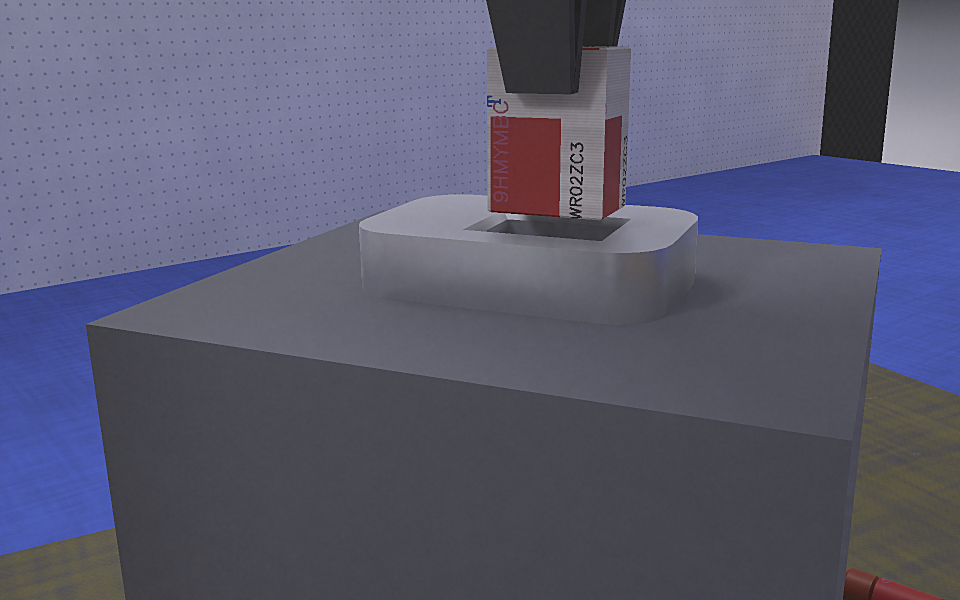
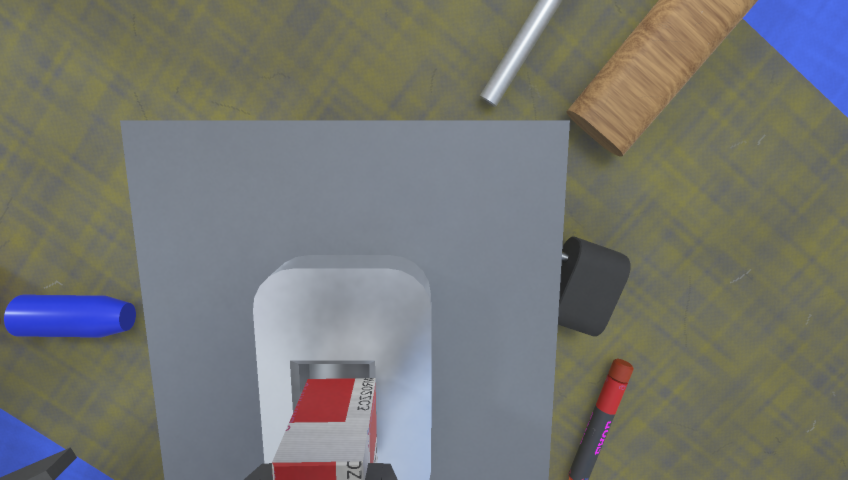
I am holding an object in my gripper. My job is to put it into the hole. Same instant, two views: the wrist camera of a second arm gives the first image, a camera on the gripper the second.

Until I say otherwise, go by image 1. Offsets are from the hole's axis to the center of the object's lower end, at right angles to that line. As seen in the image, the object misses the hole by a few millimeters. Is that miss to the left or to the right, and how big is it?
To the right, 1 mm
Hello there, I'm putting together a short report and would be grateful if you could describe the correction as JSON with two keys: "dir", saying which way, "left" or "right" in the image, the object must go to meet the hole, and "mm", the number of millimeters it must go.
{"dir": "left", "mm": 1}
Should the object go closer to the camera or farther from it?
Closer
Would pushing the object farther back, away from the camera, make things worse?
Yes
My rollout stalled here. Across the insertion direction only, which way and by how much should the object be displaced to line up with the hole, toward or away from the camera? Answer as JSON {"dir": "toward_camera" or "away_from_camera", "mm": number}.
{"dir": "toward_camera", "mm": 2}
